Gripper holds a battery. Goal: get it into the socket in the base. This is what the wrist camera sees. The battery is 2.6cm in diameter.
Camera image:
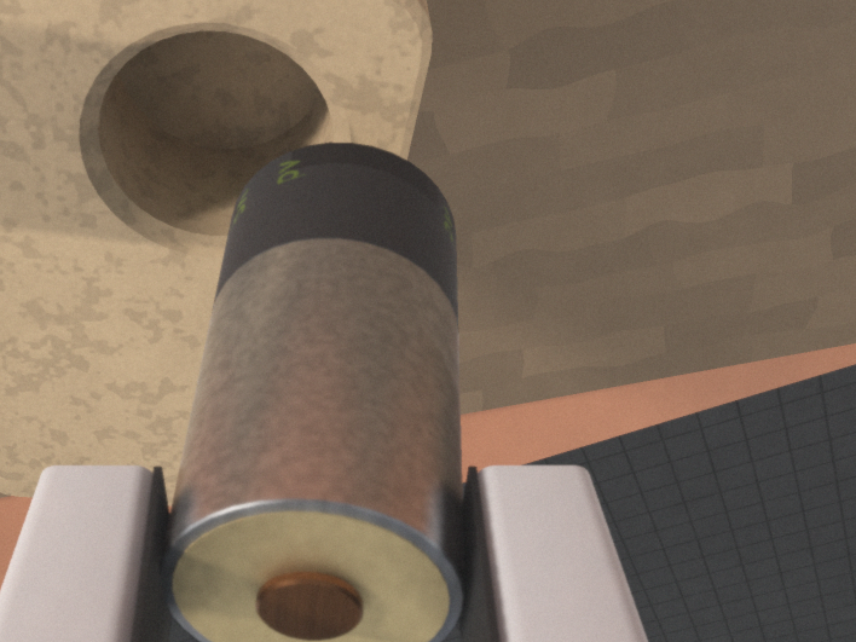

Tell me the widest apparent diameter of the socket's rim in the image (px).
238 px
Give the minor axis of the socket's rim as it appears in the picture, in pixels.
203 px
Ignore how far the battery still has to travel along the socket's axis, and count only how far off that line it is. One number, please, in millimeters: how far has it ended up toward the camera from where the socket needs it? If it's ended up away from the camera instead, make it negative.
-3.9 mm
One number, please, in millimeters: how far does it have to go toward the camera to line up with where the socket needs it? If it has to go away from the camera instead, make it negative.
+3.9 mm
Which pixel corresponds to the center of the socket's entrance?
(216, 151)
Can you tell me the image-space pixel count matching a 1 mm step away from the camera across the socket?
7.3
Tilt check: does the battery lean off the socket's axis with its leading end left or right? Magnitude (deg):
Right, 5°
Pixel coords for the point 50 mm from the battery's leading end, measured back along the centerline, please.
(310, 600)
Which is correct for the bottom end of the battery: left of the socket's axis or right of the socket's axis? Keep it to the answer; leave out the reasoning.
Right
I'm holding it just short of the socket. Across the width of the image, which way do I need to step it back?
To the left.
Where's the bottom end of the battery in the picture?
(342, 239)
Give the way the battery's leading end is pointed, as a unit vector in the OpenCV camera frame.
[0.07, -0.75, 0.66]
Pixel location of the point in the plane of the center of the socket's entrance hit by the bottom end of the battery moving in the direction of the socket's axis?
(339, 180)
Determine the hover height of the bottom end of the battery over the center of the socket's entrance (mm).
11.5 mm
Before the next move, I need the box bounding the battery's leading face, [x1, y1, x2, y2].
[231, 140, 455, 325]
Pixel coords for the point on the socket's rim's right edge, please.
(334, 152)
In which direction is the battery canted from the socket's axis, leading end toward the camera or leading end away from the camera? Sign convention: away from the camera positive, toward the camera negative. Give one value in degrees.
1
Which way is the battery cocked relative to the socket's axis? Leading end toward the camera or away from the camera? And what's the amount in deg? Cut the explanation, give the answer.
Away, 1°
